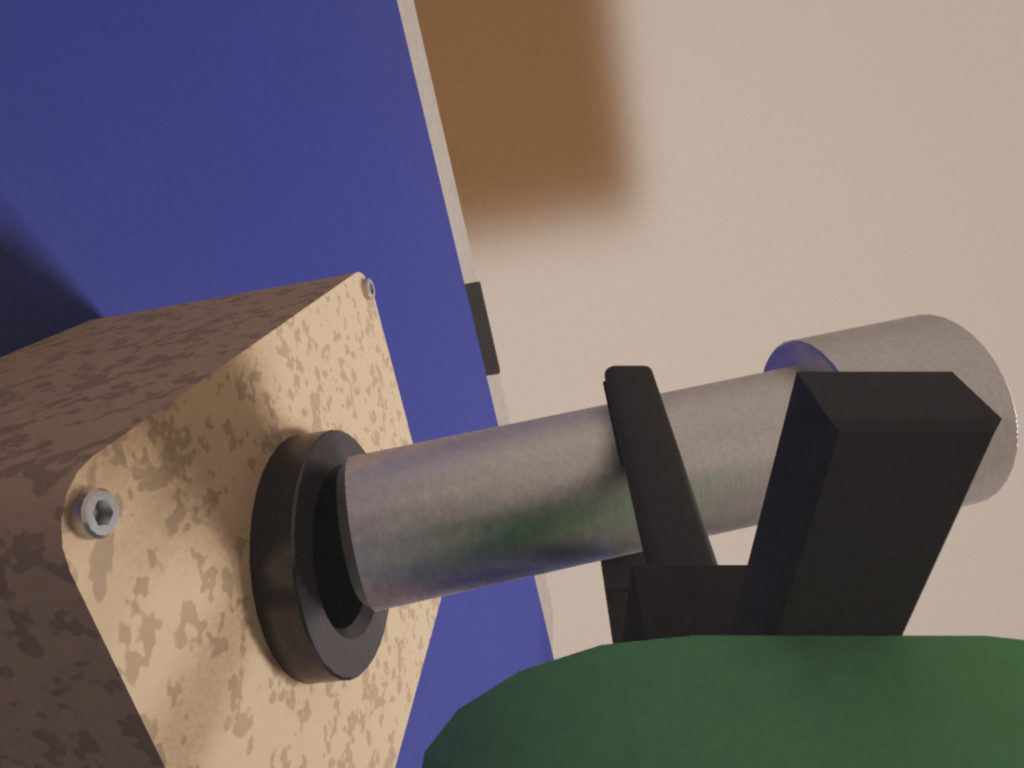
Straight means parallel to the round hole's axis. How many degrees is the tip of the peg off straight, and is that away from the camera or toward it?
13°, toward the camera
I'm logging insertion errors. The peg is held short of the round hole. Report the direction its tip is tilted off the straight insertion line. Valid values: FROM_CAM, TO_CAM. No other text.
TO_CAM
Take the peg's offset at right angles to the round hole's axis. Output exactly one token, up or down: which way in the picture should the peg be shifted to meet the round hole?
down
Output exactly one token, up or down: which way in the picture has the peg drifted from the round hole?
up
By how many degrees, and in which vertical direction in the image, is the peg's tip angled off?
5° down
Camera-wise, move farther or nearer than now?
Farther
